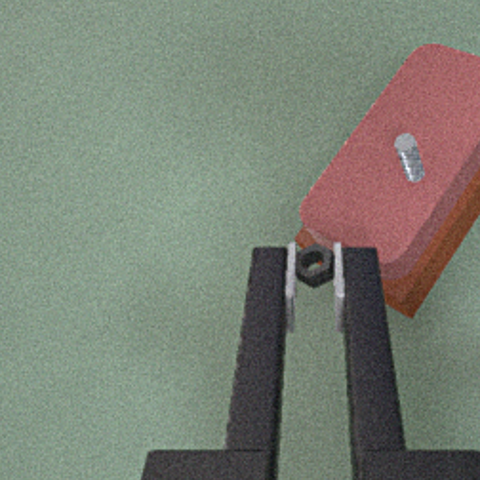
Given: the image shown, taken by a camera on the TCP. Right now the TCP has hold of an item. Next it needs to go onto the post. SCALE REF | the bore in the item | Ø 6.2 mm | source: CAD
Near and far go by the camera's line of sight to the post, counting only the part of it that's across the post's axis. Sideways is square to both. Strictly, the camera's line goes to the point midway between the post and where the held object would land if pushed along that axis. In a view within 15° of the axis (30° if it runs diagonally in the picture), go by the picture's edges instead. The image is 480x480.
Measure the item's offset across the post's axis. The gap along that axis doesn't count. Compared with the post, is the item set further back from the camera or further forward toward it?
Further forward

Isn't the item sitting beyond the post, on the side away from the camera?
No

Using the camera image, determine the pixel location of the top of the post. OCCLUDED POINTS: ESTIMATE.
(404,141)

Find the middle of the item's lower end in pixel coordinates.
(317,271)

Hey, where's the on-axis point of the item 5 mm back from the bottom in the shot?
(312,260)

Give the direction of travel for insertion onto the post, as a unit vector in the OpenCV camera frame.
[0.30, 0.45, 0.84]

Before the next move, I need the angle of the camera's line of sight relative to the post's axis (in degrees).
35.7

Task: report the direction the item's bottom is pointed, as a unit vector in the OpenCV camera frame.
[0.28, 0.65, 0.71]

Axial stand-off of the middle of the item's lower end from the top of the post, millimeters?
3 mm

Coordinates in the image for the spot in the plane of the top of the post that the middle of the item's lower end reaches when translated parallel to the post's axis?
(321,275)

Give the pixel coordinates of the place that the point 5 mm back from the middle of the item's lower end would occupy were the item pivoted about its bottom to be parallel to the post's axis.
(312,264)

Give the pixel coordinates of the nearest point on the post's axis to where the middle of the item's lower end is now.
(403,136)
